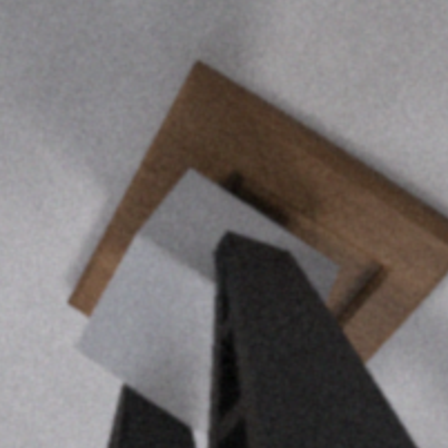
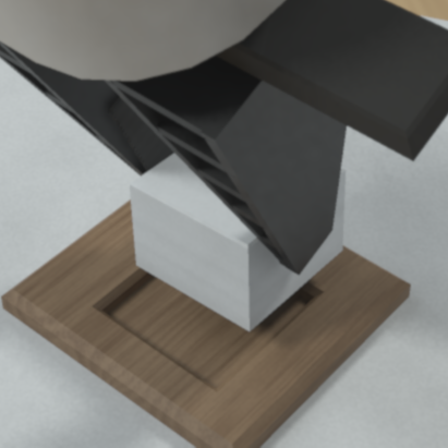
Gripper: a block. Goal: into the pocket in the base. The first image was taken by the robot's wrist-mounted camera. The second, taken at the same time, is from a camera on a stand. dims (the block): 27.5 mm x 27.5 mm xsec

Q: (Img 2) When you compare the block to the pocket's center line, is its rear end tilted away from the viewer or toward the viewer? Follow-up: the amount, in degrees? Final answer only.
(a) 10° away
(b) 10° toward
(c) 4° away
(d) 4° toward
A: c
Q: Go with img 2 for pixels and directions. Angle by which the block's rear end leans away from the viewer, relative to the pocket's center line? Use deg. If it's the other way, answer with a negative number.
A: 4
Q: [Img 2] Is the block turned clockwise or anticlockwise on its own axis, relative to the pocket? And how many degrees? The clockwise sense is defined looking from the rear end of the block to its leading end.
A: 0°
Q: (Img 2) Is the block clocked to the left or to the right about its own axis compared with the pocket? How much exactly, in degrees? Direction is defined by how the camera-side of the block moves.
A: 0°
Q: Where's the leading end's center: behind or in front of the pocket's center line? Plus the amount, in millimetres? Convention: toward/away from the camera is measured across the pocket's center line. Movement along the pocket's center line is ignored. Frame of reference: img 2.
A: Behind, 4.7 mm
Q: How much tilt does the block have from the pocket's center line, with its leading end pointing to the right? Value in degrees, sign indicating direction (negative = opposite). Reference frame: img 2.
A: 1
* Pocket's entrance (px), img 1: [267, 282]
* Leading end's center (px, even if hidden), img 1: [226, 272]
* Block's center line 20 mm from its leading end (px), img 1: [180, 348]
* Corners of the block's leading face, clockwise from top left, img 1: [192, 170], [336, 265], [255, 362], [129, 278]
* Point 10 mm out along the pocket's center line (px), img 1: [253, 316]
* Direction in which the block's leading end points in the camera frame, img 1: [0.43, -0.49, 0.76]
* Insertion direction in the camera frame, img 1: [0.38, -0.46, 0.80]
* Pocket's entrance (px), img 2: [208, 299]
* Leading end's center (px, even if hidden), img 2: [240, 259]
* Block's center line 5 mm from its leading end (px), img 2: [239, 239]
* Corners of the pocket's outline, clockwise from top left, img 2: [101, 305], [202, 224], [315, 292], [216, 384]
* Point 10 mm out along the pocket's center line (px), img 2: [208, 262]
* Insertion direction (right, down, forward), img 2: [-0.02, 0.77, 0.64]
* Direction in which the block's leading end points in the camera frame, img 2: [0.00, 0.81, 0.58]
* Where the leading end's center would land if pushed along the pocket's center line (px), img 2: [239, 280]
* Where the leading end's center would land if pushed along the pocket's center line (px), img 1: [235, 254]
